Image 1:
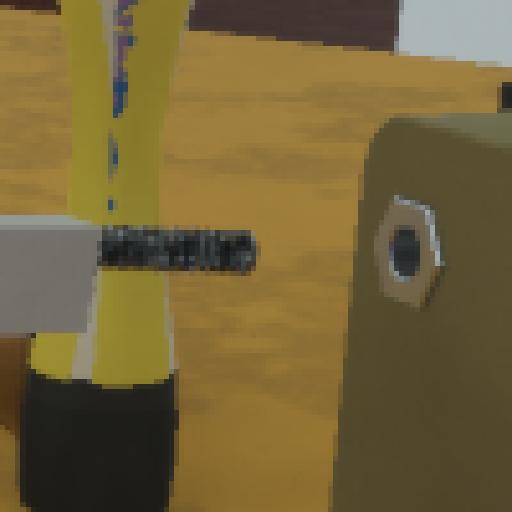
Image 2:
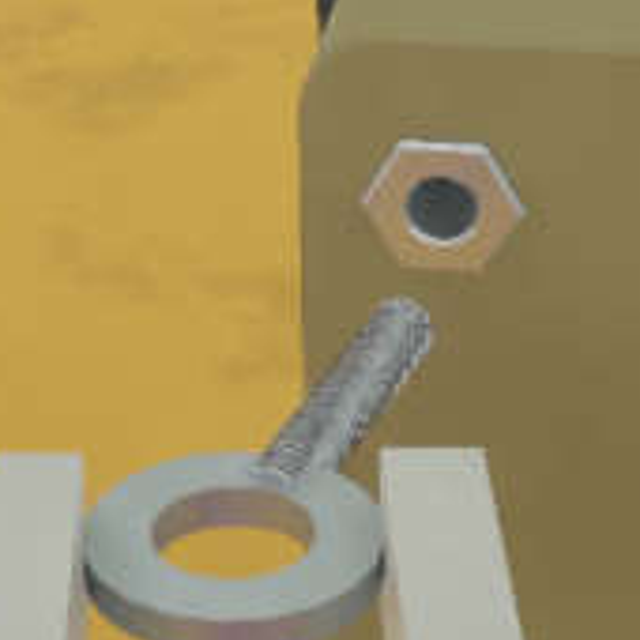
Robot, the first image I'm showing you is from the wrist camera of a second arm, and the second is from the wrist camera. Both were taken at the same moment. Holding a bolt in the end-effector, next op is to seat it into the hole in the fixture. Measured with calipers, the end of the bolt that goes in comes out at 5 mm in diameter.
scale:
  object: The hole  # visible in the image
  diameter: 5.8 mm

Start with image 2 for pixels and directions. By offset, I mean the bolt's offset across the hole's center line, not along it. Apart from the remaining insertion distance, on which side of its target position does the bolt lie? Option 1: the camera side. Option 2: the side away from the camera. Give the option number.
1
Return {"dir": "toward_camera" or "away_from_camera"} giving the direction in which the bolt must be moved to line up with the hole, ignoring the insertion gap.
{"dir": "away_from_camera"}
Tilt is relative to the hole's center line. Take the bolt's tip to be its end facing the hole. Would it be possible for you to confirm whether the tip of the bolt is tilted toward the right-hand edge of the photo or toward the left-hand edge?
It is tilted toward the right-hand edge.
